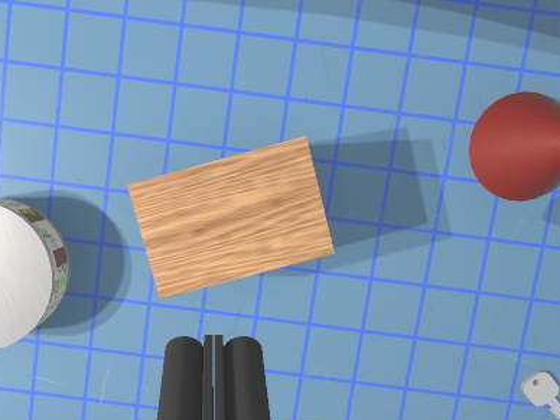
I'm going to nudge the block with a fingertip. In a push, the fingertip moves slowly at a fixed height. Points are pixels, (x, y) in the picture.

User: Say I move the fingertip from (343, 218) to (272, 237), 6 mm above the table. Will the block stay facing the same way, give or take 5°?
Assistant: No
